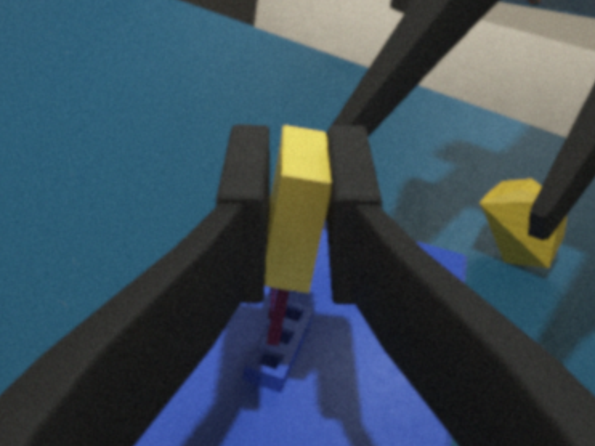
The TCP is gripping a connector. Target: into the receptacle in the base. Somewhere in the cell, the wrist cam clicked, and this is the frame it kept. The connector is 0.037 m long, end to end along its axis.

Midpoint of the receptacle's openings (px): [281, 334]
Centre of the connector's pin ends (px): [273, 316]
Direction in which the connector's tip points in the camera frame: [-0.17, 0.95, 0.27]
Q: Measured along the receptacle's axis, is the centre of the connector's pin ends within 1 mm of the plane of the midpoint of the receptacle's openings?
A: No
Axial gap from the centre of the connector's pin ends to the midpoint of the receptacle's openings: 4.1 mm
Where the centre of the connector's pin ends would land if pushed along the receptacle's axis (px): [271, 333]
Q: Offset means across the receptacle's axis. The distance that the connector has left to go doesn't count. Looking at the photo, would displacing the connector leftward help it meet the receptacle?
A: No
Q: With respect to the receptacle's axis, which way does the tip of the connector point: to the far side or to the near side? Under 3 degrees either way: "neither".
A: neither
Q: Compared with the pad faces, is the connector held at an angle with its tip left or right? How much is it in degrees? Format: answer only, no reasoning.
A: 10 degrees left
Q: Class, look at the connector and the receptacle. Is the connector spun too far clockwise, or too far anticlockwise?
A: anticlockwise
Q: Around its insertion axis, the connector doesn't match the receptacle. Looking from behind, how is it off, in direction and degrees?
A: Counter-clockwise by 16°
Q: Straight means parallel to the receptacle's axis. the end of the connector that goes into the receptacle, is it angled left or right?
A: left
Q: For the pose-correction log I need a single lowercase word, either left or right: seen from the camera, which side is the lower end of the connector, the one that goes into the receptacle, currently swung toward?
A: left
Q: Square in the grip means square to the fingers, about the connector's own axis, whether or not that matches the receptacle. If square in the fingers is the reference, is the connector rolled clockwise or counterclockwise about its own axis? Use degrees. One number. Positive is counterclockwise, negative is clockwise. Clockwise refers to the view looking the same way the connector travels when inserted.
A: 0
